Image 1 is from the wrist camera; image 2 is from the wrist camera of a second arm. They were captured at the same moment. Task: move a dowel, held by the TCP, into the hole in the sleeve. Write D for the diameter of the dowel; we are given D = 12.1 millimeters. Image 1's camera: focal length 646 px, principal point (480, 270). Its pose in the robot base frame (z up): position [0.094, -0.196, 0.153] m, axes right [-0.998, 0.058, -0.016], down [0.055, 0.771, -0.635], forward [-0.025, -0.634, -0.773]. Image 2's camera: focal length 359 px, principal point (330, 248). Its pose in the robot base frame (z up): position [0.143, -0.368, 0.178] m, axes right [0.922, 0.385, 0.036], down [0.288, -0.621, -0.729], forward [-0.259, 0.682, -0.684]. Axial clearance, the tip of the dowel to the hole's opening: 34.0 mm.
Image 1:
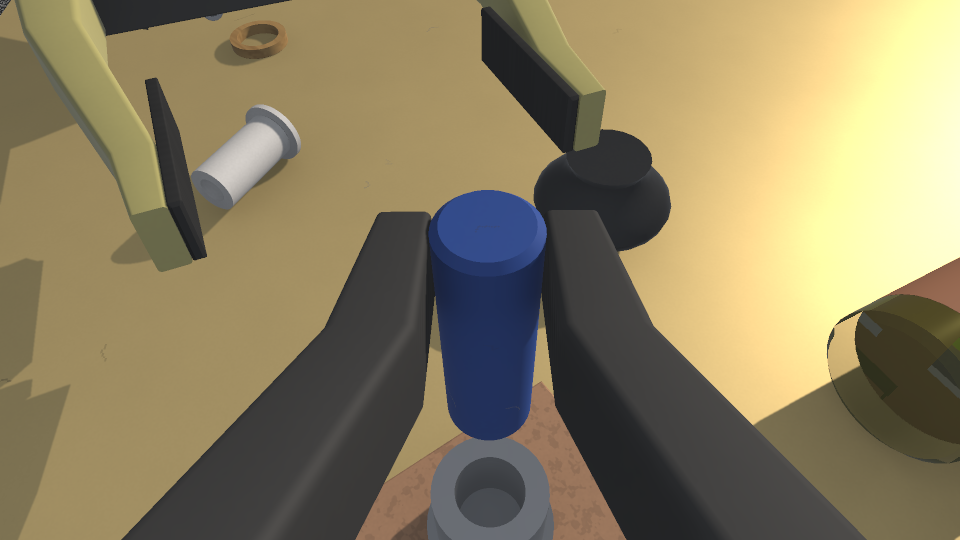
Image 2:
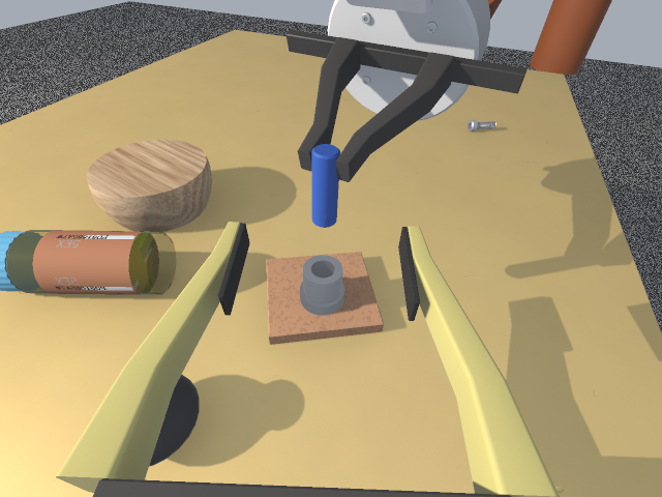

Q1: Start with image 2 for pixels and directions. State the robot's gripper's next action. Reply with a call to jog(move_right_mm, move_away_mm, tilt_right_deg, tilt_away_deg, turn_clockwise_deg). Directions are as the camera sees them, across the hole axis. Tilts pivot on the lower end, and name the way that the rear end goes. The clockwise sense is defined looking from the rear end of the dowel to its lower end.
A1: jog(0.0, 0.0, 0, 0, 0)
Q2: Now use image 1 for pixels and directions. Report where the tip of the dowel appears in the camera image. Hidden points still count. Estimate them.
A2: (489, 404)
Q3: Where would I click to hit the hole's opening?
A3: (490, 491)
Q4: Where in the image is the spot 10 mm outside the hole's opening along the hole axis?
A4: (489, 469)
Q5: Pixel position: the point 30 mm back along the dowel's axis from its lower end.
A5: (487, 274)
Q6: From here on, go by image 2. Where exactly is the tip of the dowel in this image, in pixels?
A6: (324, 220)
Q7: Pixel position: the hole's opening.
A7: (322, 268)
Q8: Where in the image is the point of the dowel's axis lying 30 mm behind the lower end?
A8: (325, 166)
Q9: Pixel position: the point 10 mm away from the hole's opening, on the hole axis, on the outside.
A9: (323, 256)
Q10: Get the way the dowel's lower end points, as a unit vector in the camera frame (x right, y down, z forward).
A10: [-0.03, 0.73, 0.69]
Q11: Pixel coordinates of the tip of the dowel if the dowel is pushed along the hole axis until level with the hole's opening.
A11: (323, 269)
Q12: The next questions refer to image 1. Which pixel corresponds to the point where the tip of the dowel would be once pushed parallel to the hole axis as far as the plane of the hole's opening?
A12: (489, 491)
